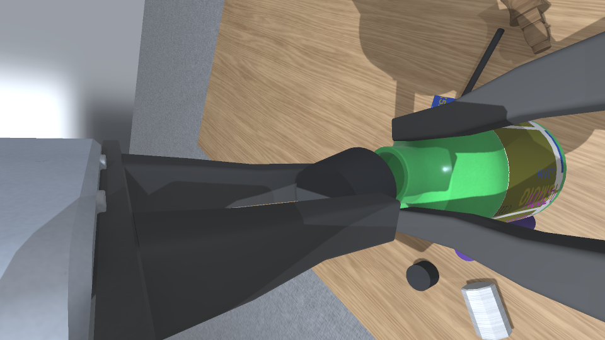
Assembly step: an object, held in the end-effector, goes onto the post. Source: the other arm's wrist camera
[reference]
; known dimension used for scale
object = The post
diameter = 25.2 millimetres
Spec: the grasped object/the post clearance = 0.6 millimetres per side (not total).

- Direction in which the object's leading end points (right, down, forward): [0.70, -0.30, 0.65]
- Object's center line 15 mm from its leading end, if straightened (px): (333, 185)
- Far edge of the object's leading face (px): (336, 186)
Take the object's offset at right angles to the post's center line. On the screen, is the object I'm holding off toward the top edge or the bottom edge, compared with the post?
bottom
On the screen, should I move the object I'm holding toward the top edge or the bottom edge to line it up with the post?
top
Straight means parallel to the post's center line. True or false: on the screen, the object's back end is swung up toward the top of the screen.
False
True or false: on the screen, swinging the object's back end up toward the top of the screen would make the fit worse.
False
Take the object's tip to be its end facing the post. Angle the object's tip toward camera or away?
toward
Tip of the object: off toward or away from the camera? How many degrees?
Away, 10°
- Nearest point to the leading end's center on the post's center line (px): (363, 177)
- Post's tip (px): (385, 175)
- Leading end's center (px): (363, 183)
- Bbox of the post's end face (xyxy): [365, 147, 407, 204]
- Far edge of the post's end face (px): (365, 177)
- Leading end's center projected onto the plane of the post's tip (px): (384, 181)
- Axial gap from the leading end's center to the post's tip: 12 mm
